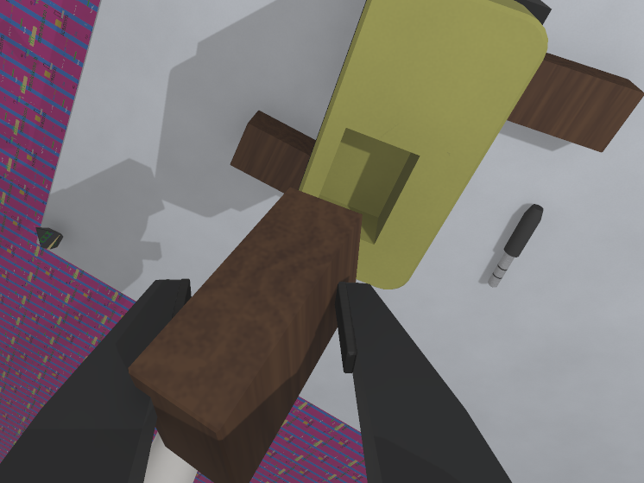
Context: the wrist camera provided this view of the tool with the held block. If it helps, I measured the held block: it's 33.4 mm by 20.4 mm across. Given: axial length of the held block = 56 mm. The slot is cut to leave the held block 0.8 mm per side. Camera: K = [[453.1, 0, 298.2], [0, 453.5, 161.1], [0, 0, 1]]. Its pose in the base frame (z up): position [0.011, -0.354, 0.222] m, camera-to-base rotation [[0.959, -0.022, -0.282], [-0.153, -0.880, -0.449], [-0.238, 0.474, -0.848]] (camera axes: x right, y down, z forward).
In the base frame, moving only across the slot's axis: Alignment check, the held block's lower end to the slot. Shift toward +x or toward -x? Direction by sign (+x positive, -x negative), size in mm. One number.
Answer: 8
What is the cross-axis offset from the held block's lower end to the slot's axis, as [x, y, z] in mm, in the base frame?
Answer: [8.1, 5.5, 0.0]
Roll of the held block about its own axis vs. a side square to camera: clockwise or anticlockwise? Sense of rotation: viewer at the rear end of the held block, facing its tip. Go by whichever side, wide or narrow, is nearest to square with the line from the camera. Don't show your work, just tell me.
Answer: Anticlockwise
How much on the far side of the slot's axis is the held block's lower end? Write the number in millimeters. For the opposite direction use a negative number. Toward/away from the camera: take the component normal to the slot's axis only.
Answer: 8
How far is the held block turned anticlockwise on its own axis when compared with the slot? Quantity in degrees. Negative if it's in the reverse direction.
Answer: 14
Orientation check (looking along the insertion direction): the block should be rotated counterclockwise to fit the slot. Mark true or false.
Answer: False
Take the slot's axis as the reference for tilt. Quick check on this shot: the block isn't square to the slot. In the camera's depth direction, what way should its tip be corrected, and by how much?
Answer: Away from the camera, 11°
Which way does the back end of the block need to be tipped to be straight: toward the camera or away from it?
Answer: The back end needs to be tipped toward the camera.
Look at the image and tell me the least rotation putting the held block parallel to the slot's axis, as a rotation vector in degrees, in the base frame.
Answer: [-6, 18, 0]
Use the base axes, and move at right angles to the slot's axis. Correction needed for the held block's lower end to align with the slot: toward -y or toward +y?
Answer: +y
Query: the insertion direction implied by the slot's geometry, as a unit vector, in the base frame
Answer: [0.00, 0.00, -1.00]
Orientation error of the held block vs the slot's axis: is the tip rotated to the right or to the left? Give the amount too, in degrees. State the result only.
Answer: 15° right
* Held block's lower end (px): (324, 243)
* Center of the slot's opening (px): (361, 189)
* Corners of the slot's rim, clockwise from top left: (346, 127), (420, 155), (374, 244), (309, 219)
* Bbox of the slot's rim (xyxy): [309, 127, 420, 244]
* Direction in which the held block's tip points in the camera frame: [0.50, -0.54, 0.67]
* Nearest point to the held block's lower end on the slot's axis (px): (352, 228)
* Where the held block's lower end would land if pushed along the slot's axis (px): (336, 205)
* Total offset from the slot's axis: 10 mm
